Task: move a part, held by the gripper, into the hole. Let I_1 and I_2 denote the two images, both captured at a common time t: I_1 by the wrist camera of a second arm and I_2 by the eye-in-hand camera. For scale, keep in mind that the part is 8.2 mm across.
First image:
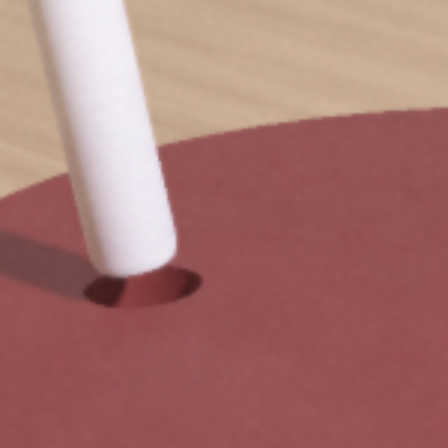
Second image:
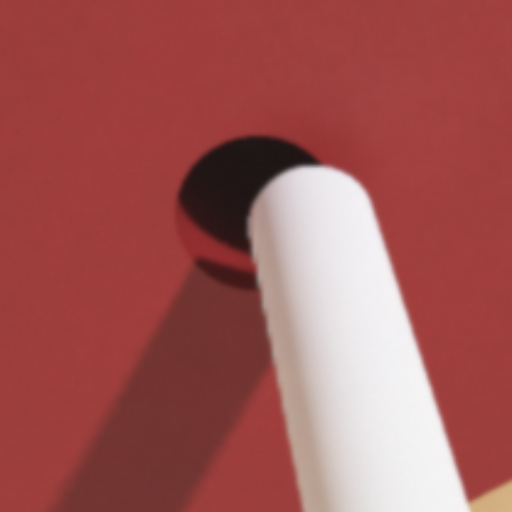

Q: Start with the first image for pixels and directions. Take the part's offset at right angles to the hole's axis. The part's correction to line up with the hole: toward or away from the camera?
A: Away

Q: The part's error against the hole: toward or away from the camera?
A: Toward

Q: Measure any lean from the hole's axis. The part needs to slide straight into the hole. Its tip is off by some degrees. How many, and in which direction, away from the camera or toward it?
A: 1.9 degrees, away from the camera.

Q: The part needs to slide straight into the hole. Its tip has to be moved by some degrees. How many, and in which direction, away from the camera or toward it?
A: 1.9 degrees, toward the camera.

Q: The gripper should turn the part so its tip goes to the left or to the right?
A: So the tip goes to the left.
